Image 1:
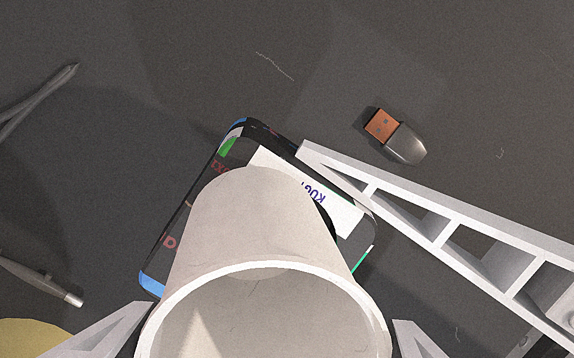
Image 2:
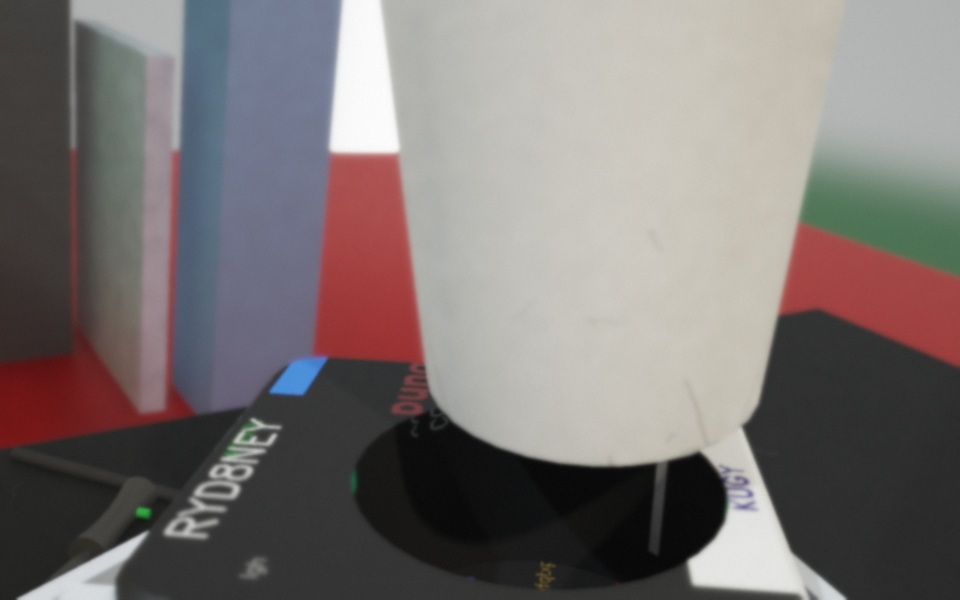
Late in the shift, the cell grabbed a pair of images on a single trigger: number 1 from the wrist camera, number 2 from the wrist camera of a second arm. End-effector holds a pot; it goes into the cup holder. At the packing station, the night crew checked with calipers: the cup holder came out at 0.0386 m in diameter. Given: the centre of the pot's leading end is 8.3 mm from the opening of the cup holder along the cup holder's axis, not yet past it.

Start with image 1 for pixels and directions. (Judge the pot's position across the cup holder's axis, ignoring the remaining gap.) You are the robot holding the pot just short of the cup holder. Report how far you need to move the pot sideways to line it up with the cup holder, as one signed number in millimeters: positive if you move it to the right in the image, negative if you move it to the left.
+6.2 mm
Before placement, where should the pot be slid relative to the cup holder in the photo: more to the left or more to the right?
It should be slid more to the right.
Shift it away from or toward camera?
Away
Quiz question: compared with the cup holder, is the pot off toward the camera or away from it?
Toward it
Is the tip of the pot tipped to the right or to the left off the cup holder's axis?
left
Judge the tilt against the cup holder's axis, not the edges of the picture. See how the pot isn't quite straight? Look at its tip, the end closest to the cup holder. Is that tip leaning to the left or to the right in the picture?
Left
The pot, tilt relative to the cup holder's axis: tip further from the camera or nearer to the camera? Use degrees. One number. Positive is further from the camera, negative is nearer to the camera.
-5
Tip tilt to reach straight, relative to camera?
5° away from the camera.
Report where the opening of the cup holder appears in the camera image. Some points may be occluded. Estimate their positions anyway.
(273, 246)
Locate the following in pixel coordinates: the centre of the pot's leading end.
(253, 226)
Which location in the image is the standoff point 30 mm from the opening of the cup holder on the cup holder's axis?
(271, 294)
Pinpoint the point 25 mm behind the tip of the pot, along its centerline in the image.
(257, 273)
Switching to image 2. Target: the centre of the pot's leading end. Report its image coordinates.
(590, 368)
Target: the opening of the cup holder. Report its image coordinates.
(538, 475)
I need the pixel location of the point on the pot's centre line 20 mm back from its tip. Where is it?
(597, 196)
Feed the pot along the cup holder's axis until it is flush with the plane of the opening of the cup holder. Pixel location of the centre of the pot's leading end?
(586, 435)
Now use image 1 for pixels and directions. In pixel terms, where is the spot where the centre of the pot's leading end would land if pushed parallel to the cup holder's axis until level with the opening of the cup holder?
(255, 216)
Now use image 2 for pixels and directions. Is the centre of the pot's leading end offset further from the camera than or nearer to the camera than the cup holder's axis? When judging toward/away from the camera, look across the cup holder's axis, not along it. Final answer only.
further
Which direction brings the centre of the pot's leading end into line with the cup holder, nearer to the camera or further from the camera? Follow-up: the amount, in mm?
9.9 mm nearer
